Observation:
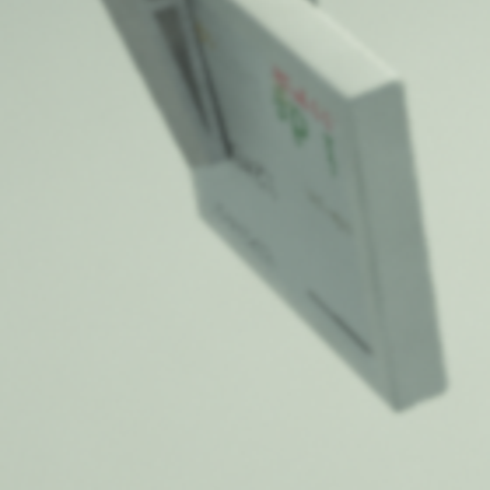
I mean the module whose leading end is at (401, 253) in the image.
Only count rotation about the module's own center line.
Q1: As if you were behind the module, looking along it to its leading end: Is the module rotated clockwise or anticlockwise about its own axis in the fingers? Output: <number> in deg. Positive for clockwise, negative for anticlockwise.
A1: 6
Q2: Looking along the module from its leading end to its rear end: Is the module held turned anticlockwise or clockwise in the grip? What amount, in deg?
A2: Anticlockwise, 6°
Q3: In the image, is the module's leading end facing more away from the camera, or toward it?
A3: Toward
